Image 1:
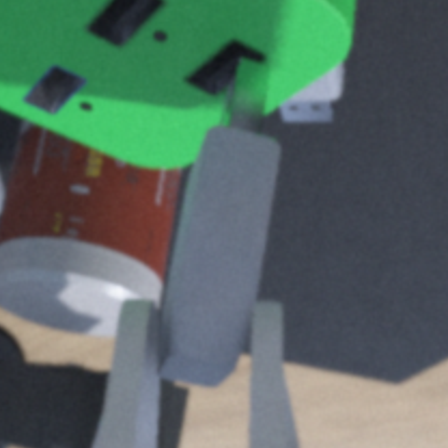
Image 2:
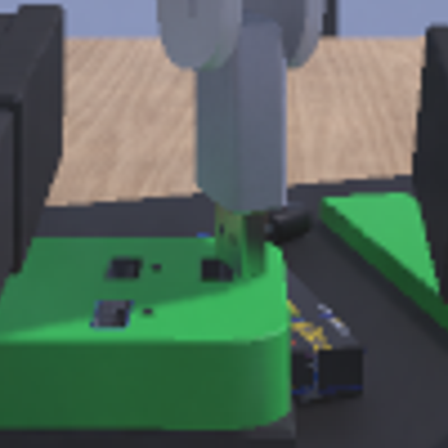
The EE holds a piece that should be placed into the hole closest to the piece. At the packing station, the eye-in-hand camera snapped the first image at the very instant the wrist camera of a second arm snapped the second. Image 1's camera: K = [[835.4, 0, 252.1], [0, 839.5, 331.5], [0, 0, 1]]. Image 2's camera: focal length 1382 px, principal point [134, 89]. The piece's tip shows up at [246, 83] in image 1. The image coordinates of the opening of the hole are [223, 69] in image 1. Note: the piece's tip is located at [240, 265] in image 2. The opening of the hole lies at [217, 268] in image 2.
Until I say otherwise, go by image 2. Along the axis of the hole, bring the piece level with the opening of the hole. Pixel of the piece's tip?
[240, 268]
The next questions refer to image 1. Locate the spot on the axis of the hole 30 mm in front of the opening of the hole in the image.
[194, 266]
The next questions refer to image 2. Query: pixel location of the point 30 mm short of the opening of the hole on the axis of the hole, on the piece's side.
[215, 92]
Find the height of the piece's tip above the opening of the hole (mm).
1
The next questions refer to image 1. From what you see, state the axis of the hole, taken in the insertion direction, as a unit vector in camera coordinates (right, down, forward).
[0.12, -0.94, 0.31]
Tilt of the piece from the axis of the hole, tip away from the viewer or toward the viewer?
Toward
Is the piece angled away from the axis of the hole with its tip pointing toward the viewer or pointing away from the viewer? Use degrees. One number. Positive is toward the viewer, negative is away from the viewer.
3
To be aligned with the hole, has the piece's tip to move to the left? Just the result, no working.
Yes
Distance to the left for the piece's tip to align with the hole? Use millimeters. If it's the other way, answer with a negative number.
3
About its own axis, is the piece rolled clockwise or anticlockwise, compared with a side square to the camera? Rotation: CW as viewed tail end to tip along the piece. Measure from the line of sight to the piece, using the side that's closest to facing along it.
Clockwise
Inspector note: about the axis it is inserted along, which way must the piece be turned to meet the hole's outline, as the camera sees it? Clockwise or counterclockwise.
clockwise
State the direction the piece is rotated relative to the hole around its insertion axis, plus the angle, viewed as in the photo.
counterclockwise, 22°
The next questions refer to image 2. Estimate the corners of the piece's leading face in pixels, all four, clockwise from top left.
[215, 255], [239, 252], [267, 275], [242, 279]
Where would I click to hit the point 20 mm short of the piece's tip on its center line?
[239, 150]
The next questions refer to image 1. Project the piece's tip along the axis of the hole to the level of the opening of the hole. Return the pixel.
[247, 80]
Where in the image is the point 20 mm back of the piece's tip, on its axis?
[223, 212]
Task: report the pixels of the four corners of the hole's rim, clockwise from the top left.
[184, 80], [234, 39], [265, 56], [214, 95]
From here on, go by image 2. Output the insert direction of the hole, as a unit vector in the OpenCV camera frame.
[0.02, 0.99, 0.17]
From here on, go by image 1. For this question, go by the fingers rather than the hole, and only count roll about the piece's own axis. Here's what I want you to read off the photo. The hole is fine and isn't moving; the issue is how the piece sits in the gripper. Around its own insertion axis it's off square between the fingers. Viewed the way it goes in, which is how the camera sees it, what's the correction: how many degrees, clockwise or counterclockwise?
12 degrees counterclockwise
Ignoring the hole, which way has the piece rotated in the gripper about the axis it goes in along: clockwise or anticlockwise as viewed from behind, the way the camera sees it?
clockwise
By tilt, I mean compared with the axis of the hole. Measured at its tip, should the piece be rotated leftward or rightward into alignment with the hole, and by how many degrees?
Leftward, 2°
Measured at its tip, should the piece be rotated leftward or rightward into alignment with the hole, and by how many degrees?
Leftward, 2°
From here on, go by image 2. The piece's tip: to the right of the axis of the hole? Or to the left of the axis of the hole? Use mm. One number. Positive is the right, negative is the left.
4
